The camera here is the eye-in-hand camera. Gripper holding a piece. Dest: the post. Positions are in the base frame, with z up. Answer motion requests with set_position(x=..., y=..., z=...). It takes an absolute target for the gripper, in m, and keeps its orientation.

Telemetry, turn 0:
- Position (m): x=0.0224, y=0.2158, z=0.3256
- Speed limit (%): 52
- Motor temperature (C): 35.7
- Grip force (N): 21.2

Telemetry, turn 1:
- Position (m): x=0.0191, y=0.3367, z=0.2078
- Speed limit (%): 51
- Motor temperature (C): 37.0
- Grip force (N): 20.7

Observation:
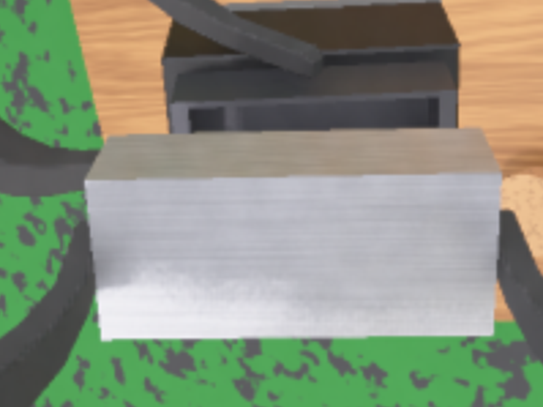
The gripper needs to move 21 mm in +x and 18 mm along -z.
set_position(x=0.0401, y=0.3367, z=0.1898)
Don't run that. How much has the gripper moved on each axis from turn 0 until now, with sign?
x=-0.0033, y=0.1209, z=-0.1178
